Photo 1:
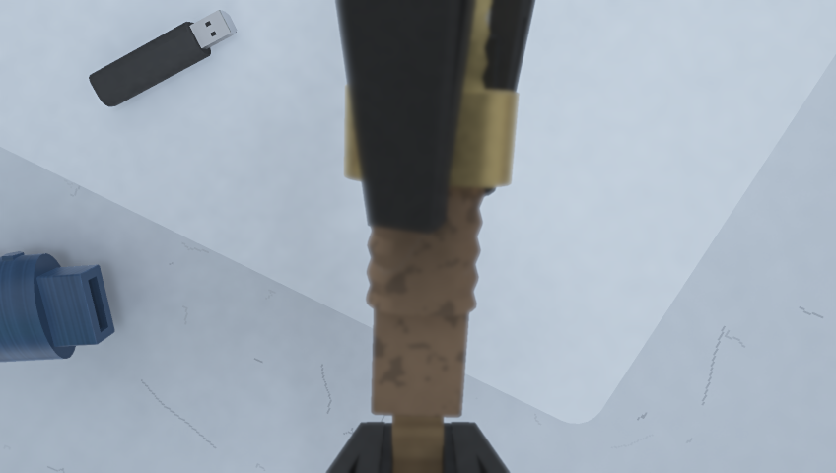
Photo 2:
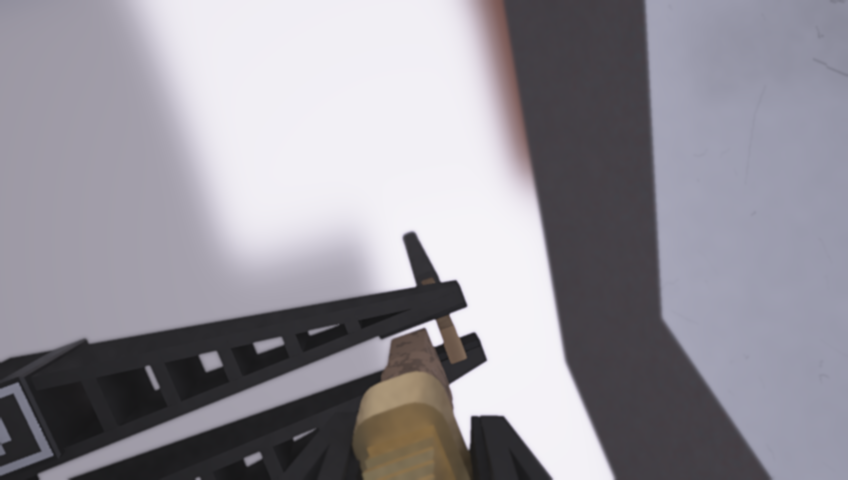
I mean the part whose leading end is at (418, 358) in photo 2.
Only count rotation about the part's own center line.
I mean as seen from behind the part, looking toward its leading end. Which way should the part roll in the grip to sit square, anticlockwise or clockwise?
Clockwise
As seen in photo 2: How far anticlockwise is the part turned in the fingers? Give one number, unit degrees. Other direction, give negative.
22
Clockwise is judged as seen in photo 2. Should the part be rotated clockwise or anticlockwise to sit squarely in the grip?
Clockwise
